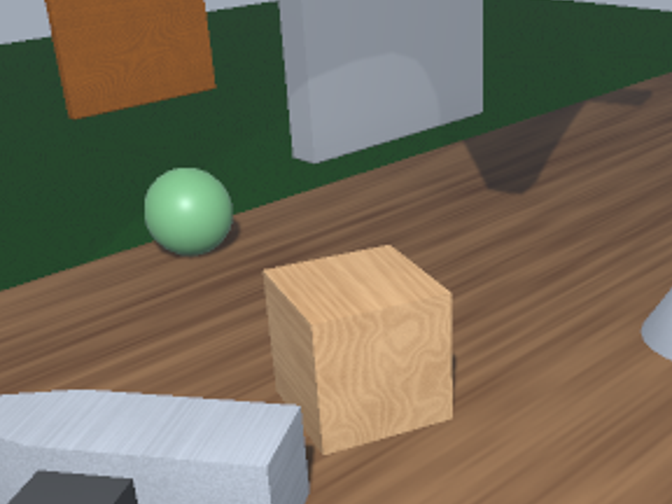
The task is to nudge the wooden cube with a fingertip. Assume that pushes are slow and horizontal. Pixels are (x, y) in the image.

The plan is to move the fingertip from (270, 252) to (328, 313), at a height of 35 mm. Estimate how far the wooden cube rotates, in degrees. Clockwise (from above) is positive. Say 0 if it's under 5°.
-35
